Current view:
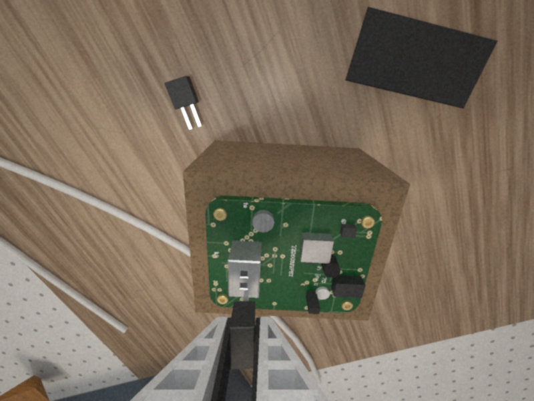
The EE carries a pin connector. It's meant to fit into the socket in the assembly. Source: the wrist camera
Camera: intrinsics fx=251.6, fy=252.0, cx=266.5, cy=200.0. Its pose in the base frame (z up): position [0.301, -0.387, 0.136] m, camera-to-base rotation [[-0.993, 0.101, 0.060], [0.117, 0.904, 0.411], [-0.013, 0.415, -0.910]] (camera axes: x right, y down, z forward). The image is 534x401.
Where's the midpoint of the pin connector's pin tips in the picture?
(246, 299)
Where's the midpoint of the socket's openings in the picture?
(243, 280)
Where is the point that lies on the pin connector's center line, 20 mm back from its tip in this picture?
(243, 340)
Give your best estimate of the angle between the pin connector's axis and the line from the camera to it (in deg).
28.8°
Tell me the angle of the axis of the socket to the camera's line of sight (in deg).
42.4°
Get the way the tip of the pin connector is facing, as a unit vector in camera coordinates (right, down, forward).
[-0.03, -0.13, 0.99]
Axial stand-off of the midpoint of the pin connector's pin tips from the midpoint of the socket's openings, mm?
3.5 mm
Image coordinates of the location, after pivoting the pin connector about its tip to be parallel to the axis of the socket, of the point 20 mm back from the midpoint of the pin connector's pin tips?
(240, 358)
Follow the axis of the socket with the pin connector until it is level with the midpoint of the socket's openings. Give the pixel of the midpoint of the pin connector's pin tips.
(247, 291)
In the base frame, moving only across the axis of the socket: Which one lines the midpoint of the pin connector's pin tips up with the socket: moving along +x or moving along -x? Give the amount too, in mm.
+x, 0.5 mm
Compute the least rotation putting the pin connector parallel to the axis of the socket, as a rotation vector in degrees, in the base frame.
[-17, 5, 0]
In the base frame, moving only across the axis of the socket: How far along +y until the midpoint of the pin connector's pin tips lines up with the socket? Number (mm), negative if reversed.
-5.2
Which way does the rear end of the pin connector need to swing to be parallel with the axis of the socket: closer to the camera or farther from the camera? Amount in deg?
Farther, 17.4°
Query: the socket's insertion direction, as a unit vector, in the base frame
[0.00, 0.00, -1.00]
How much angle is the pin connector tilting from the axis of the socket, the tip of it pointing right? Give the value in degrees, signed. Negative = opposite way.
-0.4
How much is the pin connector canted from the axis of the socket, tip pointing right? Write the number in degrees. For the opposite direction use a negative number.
-0.4
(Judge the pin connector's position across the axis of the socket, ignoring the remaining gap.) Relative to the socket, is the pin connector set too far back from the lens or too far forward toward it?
Too far back from the lens, 4.9 mm.
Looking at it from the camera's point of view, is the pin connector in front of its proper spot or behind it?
behind
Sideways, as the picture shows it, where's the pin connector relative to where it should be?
Too far right
